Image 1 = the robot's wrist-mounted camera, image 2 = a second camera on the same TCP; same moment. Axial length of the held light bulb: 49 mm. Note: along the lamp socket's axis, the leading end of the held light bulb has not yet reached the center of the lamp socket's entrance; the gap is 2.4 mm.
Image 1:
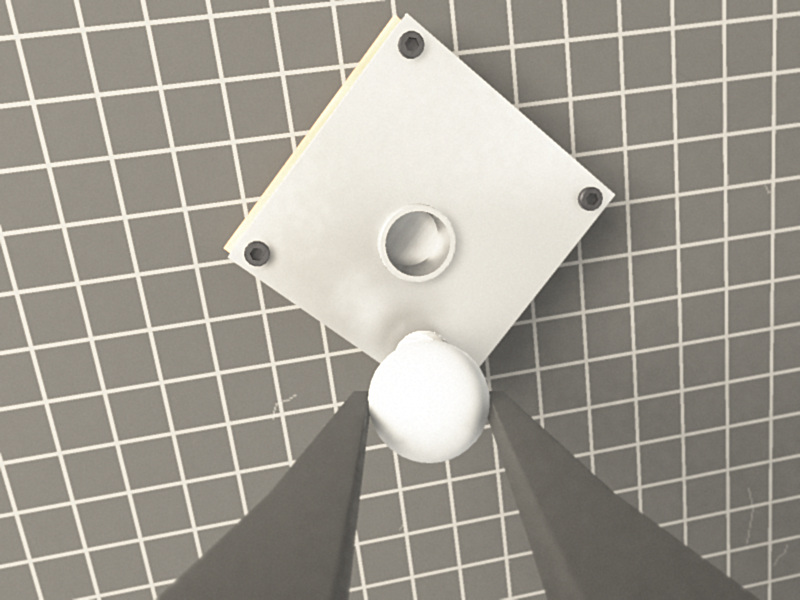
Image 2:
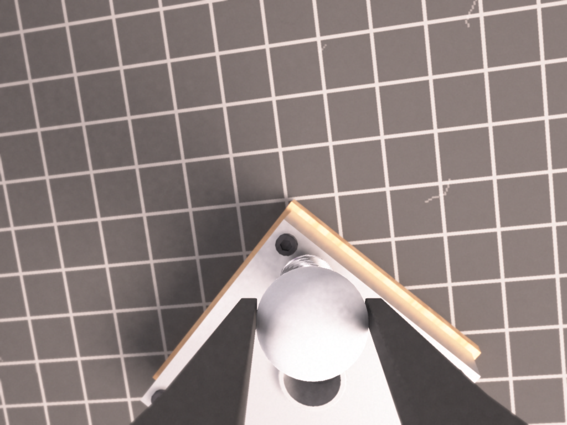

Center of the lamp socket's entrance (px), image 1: (417, 244)
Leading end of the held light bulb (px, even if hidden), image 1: (423, 358)
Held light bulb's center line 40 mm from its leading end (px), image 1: (429, 408)
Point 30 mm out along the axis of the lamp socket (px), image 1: (441, 262)
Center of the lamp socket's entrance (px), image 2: (311, 379)
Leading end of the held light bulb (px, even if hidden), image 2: (307, 280)
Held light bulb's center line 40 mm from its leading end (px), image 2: (312, 330)
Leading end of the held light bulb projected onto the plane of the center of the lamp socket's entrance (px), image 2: (308, 278)
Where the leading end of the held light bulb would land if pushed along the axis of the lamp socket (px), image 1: (422, 356)
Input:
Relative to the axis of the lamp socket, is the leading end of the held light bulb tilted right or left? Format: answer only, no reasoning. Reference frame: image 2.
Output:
Left
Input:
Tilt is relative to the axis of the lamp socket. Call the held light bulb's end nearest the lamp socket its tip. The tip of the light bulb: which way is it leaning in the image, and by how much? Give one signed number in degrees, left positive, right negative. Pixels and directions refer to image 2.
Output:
9°
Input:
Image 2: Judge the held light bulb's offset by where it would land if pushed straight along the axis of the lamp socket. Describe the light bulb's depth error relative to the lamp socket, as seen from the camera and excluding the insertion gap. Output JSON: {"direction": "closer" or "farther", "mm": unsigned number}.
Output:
{"direction": "closer", "mm": 30}
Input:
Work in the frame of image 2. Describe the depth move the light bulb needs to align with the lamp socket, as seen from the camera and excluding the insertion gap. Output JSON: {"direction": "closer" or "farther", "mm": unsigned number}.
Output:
{"direction": "farther", "mm": 30}
